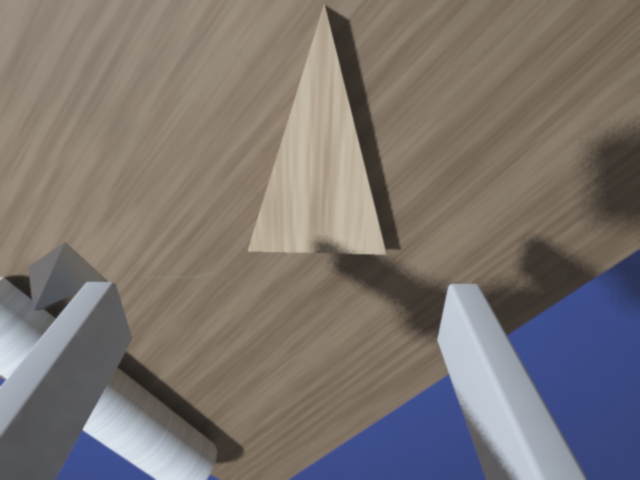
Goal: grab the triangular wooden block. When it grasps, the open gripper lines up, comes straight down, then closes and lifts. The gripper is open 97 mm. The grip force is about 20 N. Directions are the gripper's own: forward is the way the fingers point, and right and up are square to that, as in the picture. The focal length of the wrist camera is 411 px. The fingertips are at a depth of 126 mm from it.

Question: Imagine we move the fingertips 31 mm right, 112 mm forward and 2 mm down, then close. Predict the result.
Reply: A finger hits the triangular wooden block on the way in.
